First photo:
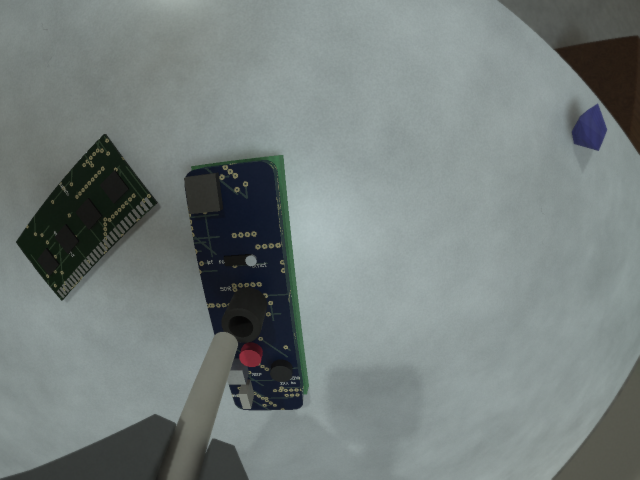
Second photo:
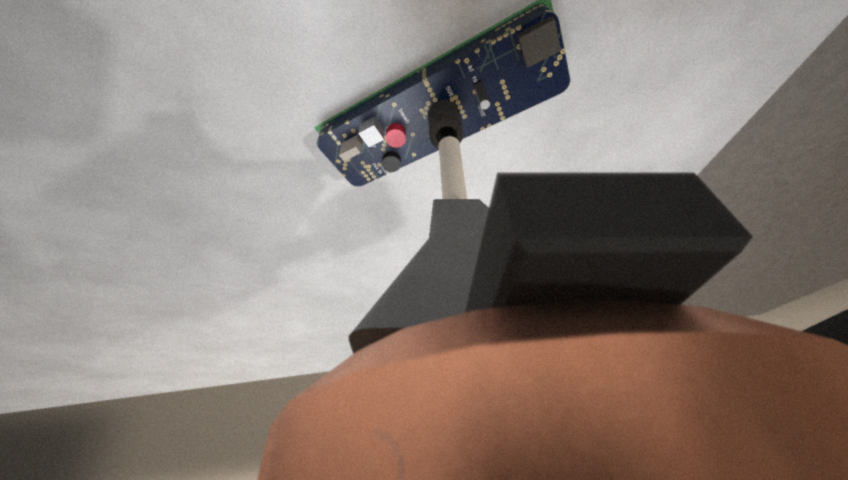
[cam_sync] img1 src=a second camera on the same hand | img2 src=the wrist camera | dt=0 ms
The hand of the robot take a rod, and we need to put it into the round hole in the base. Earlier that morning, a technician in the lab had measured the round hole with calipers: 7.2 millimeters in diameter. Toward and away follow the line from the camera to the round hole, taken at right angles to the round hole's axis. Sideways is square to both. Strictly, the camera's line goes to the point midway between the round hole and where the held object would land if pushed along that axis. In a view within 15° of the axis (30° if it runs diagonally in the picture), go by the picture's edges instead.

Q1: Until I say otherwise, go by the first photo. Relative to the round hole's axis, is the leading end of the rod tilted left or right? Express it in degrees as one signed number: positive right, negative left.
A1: -1
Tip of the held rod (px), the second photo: (449, 145)

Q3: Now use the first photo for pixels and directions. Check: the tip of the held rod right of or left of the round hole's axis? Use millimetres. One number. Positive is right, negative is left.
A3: -2.3

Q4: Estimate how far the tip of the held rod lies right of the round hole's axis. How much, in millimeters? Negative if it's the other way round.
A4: -2.3
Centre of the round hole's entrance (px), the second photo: (446, 136)
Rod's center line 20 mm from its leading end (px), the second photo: (453, 187)
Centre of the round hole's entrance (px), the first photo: (240, 326)
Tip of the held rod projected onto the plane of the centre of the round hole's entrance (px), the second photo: (446, 129)
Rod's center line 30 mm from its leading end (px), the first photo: (192, 433)
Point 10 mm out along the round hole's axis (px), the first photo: (233, 347)
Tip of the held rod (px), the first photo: (225, 342)
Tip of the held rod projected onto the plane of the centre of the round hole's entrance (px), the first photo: (233, 323)

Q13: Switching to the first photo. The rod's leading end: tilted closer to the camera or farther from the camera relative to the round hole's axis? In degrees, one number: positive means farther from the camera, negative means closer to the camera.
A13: -1
